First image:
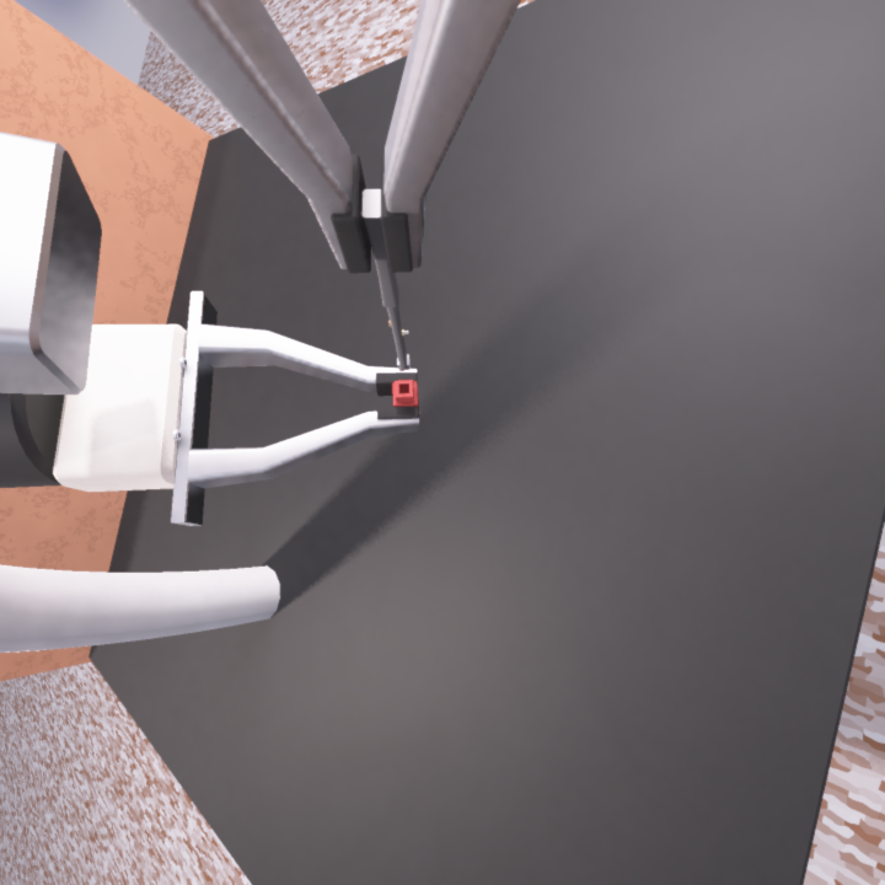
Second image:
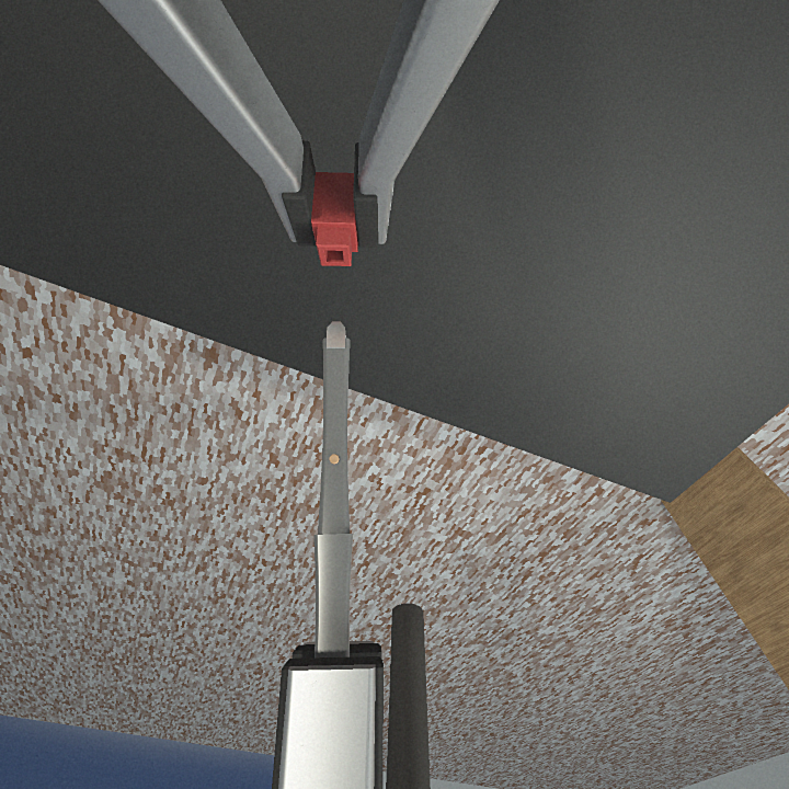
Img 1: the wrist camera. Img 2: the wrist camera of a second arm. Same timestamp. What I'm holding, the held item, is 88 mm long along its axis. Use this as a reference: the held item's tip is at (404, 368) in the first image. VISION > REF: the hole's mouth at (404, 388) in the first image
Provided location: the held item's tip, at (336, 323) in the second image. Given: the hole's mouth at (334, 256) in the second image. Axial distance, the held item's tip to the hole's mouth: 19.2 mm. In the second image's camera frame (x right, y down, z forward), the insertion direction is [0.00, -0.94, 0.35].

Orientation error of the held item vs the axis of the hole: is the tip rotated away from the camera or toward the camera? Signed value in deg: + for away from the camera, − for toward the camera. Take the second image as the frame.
+1

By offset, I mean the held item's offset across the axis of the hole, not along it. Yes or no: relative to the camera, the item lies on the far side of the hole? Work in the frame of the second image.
Yes

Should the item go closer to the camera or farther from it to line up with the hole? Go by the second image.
Closer

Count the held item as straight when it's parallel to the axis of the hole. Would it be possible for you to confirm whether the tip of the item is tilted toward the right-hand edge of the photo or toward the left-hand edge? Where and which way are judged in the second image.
It is tilted toward the left-hand edge.

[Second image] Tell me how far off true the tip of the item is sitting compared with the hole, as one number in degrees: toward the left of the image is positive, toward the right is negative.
2°

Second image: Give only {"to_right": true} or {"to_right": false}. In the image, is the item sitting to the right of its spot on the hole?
{"to_right": true}

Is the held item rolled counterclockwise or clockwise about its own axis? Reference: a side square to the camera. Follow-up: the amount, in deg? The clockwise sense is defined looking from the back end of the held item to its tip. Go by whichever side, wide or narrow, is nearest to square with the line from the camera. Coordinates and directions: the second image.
Counterclockwise, 4°
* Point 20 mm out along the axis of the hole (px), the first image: (400, 371)
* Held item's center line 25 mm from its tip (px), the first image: (399, 338)
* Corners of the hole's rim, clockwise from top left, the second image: (324, 250), (342, 251), (344, 262), (326, 262)
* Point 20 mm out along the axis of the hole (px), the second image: (330, 322)
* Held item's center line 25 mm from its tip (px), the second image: (335, 416)
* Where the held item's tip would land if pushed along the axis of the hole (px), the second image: (340, 261)
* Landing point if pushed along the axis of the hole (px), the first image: (408, 385)
